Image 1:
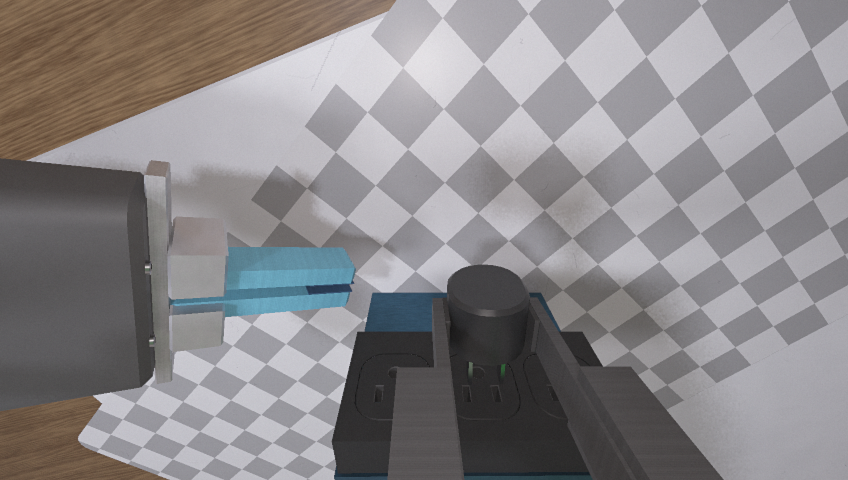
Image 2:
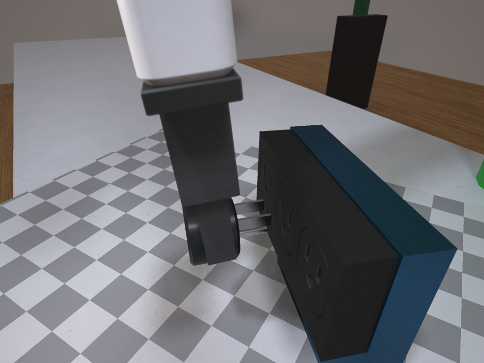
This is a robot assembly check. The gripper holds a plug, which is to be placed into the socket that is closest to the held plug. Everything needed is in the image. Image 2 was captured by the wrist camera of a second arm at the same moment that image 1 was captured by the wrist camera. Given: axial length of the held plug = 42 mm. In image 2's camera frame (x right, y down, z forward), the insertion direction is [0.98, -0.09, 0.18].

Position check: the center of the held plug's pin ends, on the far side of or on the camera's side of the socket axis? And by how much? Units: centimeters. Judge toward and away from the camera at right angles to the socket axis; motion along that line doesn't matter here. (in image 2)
Camera's side, 0.03 cm

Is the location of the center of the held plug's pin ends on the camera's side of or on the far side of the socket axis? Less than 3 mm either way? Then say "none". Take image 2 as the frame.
none

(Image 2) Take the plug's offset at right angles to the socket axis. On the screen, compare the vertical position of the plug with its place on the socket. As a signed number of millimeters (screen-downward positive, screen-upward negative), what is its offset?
-0.8 mm

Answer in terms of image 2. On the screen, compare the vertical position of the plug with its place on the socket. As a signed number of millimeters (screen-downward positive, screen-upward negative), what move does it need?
+0.8 mm

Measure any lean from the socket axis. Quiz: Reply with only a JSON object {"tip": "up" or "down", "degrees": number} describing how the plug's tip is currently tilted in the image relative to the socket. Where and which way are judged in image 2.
{"tip": "up", "degrees": 3}

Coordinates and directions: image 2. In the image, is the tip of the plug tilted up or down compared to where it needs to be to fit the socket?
up
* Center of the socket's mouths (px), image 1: (479, 383)
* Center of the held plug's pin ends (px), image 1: (482, 369)
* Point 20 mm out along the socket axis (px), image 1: (483, 349)
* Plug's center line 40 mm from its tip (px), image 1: (486, 290)
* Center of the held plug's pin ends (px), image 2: (267, 219)
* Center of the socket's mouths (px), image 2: (284, 219)
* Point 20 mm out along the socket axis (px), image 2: (247, 223)
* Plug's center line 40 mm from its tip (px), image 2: (190, 232)
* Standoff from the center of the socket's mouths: 0.95 cm
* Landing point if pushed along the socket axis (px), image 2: (284, 217)
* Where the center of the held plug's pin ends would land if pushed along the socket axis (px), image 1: (480, 384)

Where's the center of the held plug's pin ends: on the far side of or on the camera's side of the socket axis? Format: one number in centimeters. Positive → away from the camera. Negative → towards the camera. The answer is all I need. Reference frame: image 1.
-0.07
